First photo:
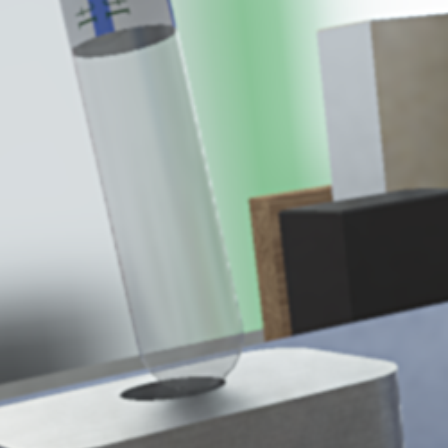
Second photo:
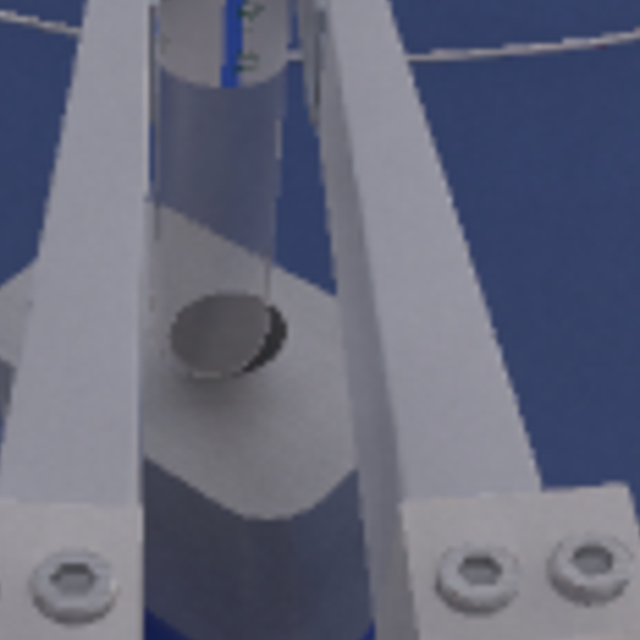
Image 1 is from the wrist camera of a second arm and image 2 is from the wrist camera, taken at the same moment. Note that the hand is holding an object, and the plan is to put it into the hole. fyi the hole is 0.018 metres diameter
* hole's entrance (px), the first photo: x=172, y=388
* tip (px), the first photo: x=201, y=388
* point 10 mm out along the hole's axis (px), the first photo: x=165, y=329
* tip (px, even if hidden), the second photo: x=206, y=362
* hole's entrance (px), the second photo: x=227, y=333
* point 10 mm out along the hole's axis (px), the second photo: x=223, y=291
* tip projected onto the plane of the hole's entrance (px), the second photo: x=206, y=364
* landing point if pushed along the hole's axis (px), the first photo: x=202, y=391

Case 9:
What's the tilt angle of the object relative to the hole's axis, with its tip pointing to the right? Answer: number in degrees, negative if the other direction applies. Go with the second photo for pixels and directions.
-7

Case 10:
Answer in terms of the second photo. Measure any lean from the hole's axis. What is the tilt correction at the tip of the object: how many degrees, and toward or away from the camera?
8° away from the camera

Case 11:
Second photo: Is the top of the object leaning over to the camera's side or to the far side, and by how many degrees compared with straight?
To the far side, 8 degrees.

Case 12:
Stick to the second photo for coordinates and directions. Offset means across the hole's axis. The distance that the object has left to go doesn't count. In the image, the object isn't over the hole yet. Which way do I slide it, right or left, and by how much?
Right, 3.8 mm

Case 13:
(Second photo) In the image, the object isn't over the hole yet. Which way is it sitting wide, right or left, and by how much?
Left, 3.8 mm

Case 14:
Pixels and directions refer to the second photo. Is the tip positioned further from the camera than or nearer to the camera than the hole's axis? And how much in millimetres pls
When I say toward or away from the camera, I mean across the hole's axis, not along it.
6.0 mm nearer

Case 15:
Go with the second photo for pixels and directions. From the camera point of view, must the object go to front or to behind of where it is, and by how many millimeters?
To behind, 6.0 mm

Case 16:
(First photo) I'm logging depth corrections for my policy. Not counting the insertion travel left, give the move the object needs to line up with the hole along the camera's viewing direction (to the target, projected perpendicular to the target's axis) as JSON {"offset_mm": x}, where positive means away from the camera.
{"offset_mm": 5.3}

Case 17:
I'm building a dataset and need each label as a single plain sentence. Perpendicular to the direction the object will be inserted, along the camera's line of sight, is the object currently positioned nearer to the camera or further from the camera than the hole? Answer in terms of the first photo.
It is positioned nearer to the camera.

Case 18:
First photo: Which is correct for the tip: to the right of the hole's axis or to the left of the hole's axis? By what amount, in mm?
4.7 mm right

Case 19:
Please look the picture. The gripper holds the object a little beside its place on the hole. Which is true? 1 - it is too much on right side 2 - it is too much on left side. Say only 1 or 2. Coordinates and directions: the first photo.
1

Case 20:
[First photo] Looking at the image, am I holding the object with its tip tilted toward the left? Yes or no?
No
